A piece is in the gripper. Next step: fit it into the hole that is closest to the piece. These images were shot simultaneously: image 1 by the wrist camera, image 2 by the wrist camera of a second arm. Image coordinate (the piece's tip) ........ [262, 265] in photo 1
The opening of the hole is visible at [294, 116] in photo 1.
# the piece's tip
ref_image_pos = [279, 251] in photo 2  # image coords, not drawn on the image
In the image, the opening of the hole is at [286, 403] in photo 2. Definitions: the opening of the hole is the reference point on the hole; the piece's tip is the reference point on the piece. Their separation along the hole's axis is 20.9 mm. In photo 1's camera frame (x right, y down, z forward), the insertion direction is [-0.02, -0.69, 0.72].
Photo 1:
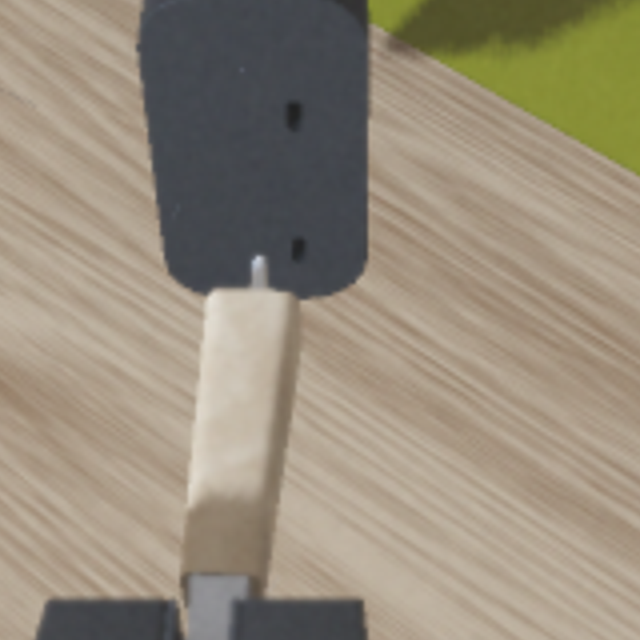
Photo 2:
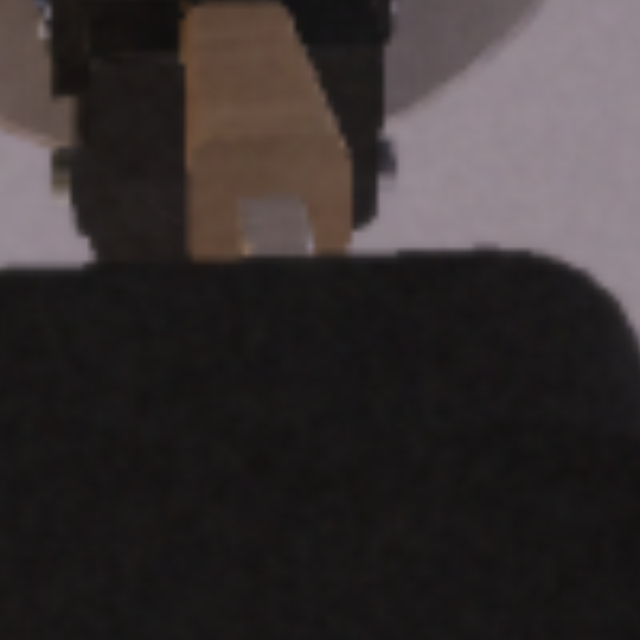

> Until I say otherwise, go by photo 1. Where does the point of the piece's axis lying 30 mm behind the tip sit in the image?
[226, 558]

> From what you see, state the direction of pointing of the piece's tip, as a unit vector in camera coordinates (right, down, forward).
[0.03, -0.70, 0.71]

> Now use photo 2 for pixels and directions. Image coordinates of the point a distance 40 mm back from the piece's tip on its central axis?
[229, 16]

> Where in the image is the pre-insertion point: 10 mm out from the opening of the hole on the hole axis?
[273, 304]

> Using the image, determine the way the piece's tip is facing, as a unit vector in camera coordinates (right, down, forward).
[0.03, 0.42, -0.91]

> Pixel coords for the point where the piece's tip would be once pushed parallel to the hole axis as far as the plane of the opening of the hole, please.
[307, 448]

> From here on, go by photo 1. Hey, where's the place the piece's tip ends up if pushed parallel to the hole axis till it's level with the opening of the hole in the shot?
[269, 110]

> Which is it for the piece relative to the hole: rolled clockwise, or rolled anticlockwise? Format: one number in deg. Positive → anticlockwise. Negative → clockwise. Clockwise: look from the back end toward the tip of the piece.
0

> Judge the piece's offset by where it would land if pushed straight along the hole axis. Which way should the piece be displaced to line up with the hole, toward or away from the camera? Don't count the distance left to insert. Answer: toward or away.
away

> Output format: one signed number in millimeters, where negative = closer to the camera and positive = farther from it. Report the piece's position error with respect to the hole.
-0.8

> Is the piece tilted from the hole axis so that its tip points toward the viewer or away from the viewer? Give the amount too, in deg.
toward, 1°

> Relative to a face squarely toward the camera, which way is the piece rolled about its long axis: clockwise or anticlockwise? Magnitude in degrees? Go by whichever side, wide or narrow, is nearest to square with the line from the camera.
Unclear from this view: somewhere between 13° clockwise and 23° anticlockwise. I'd look again from closer, or from another side.
